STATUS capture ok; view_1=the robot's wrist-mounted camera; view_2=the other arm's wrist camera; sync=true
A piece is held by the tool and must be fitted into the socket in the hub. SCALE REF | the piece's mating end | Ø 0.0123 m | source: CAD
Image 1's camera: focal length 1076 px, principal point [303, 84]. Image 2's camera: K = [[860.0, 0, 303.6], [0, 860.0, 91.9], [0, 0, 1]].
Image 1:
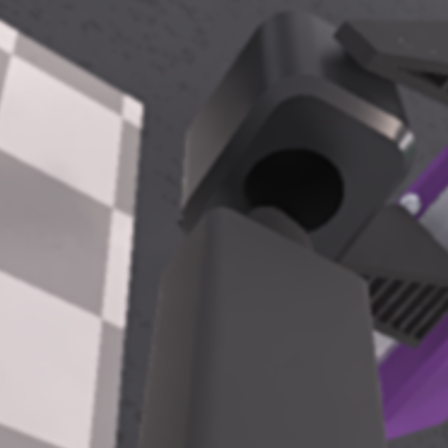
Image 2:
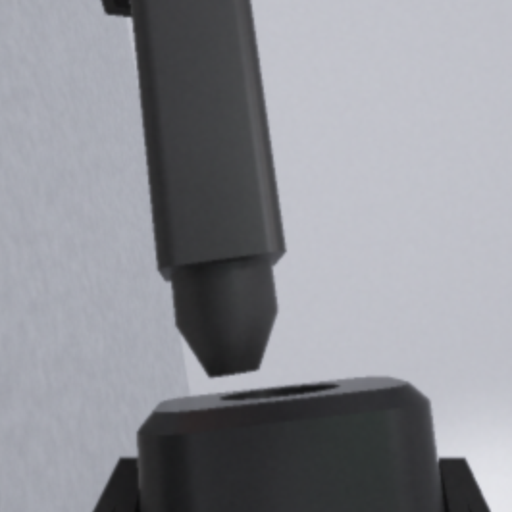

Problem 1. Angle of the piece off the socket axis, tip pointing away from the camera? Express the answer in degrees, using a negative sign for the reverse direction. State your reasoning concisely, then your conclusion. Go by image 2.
If it were straight, the piece would be seen about 87° from end-on
It's seen about 88° from end-on
Its tail end leans 88 - 87 = 1° farther from the camera, so its tip points closer to the camera
Answer: -1
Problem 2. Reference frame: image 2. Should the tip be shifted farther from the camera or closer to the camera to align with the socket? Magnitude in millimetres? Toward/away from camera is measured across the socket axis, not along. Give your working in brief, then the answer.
Image 2: tip at [234, 373], socket at [279, 391]
Image 1: tip at [265, 224], socket at [293, 192]
Let g be the gap along the axis, d the offset away from image 2's camera, and s the offset to the right in image 2
s ≈ -5.1 mm
In image 2 it looks 2.5 mm out along the axis: 1.0 g + 0.07 d = 2.5
In image 1 it looks -4.2 mm across the axis (right is positive): -0.75 d + 0.66 s = -4.2
Solving: g = 2.4 mm, d = 1.1 mm
Answer: 1.1 mm closer
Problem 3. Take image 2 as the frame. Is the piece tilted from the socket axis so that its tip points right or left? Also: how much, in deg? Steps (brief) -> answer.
Tip at [234, 373]
30 mm back along its center line: [204, 126]
If it were straight, that would be at [215, 124]
The difference has a component of 11.5 px left
At about 8.0 px/mm, that's 11.5 / 8.0 = 1.4 mm
Its tail end leans asin(1.4 / 30) = 3° that way, so its tip points right
Answer: 3° right
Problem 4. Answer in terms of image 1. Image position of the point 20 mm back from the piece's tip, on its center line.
[265, 324]
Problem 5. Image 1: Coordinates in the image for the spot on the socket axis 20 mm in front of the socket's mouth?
[303, 282]
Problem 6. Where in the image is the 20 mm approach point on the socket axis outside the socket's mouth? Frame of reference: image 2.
[264, 218]
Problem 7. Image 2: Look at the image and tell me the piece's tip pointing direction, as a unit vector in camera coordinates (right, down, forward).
[0.15, 0.95, -0.26]
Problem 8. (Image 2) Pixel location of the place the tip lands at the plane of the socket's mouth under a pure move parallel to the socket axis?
[235, 395]
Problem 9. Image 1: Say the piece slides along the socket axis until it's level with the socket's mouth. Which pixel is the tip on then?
[265, 214]
